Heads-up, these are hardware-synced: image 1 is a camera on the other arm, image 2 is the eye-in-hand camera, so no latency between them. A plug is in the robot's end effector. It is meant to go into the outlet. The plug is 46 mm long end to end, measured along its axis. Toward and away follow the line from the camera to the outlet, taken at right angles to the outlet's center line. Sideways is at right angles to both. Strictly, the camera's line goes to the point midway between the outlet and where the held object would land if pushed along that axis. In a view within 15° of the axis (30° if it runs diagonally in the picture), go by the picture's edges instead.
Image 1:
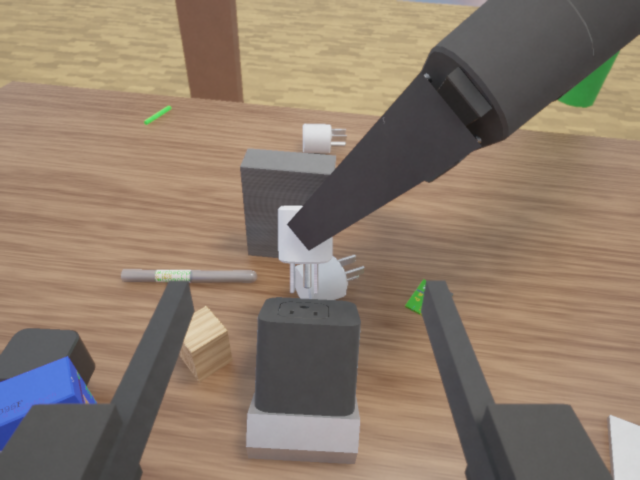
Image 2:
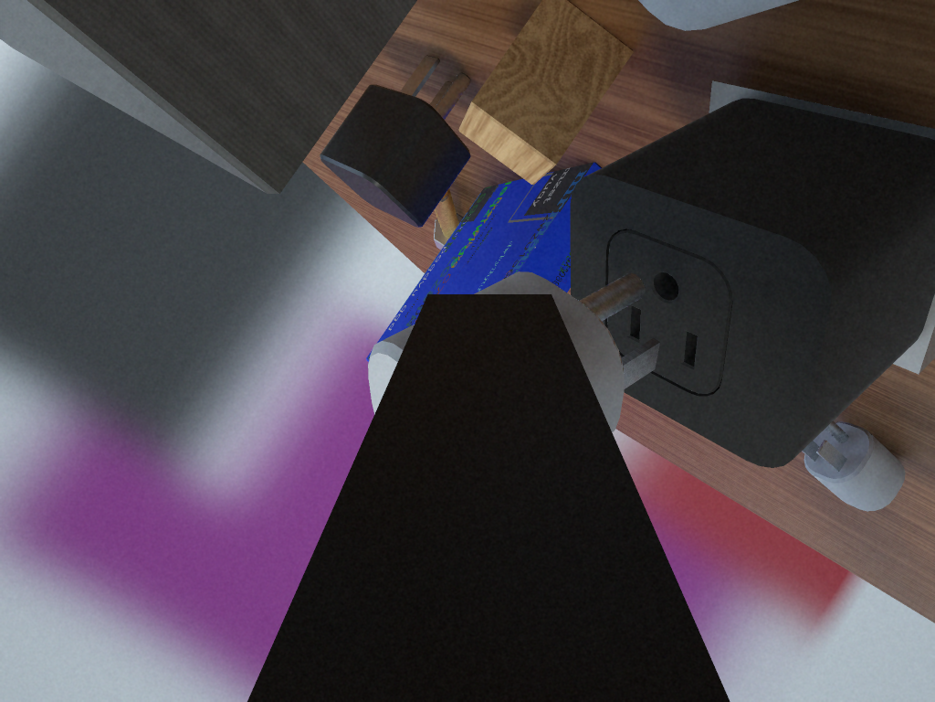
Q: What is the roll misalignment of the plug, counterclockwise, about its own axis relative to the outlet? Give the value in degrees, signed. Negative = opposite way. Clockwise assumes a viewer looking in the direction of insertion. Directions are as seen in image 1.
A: -6
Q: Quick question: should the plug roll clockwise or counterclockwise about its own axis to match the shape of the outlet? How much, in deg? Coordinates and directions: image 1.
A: 6 degrees counterclockwise
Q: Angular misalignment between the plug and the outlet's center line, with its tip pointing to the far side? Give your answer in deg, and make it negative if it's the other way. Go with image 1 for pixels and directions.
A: 0
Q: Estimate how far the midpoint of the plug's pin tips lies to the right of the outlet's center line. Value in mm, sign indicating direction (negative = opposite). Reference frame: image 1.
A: 0.5
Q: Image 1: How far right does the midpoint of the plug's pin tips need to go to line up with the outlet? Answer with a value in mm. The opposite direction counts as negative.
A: -0.5
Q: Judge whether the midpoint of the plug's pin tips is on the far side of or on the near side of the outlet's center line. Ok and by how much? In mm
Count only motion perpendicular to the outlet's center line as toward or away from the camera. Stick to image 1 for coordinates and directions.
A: 5.6 mm to the far side
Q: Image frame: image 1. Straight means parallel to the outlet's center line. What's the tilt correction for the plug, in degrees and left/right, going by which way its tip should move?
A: 3° left
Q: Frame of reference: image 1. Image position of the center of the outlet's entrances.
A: (303, 309)
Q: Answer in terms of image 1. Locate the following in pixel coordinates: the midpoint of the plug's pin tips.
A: (305, 290)
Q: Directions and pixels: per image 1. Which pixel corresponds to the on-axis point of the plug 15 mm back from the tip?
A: (305, 263)
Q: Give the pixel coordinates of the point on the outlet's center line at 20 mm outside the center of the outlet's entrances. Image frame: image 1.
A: (305, 273)
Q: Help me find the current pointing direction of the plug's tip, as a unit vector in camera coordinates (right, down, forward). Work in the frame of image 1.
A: [0.00, 0.99, 0.11]
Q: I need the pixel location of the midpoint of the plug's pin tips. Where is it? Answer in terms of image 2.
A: (631, 312)
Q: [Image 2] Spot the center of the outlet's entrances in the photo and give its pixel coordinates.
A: (662, 314)
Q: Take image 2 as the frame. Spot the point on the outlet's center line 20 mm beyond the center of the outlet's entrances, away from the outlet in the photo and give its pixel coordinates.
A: (590, 363)
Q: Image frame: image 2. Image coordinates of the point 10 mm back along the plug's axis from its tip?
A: (591, 336)
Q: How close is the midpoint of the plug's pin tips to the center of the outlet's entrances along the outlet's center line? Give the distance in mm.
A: 9.6 mm
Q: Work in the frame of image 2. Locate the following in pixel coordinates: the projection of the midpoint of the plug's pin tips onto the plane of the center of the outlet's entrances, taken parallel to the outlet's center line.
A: (666, 289)
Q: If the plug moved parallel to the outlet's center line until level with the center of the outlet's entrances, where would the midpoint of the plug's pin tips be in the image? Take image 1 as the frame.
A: (304, 306)
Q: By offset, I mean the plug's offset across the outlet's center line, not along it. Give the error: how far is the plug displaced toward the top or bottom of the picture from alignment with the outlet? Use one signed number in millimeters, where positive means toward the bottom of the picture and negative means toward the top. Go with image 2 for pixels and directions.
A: -3.4 mm
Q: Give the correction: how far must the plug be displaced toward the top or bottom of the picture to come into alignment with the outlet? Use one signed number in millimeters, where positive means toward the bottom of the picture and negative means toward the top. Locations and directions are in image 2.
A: +3.4 mm
